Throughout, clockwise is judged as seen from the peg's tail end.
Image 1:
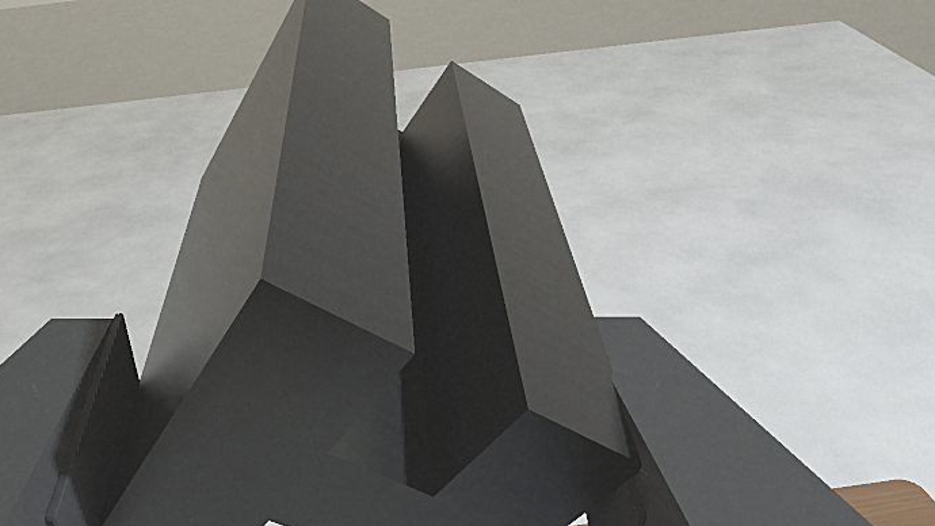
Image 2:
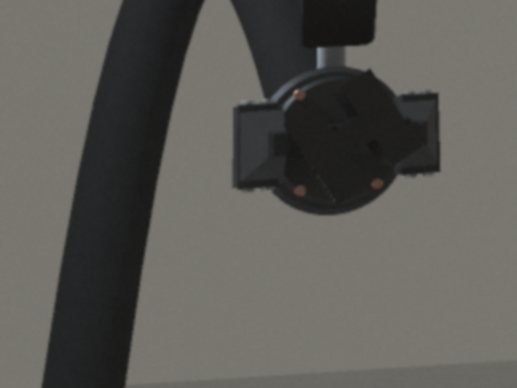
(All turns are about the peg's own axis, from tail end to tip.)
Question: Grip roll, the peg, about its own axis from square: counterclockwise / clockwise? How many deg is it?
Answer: 31 degrees clockwise
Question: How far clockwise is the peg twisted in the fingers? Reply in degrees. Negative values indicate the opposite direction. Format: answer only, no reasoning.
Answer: 31
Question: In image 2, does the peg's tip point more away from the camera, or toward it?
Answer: toward
